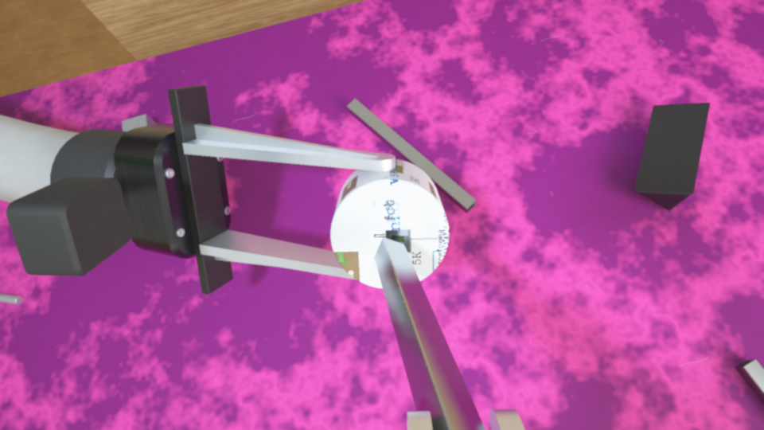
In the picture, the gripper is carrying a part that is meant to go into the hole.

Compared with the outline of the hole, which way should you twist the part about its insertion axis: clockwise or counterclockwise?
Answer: Twist it counterclockwise.
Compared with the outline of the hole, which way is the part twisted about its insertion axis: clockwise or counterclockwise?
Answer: It's twisted clockwise.
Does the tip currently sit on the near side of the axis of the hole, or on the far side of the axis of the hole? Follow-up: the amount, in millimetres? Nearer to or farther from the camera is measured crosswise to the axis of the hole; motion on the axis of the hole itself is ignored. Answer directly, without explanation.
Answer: 3 mm to the near side
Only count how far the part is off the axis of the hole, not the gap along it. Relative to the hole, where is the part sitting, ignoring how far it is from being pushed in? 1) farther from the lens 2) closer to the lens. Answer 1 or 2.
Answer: 2
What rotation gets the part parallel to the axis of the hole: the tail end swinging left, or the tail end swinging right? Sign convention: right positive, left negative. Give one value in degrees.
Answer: -8
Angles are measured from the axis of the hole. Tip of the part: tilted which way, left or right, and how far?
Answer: 8° to the left
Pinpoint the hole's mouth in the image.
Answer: (397, 241)
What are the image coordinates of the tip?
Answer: (389, 251)
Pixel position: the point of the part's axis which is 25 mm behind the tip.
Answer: (399, 279)
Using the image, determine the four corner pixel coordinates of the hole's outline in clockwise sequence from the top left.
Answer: (385, 230), (410, 230), (410, 252), (385, 253)
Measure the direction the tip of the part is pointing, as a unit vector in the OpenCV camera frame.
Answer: [-0.15, -0.34, 0.93]
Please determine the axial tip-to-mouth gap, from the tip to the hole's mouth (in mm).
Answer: 18
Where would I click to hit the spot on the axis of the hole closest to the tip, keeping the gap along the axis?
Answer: (399, 258)
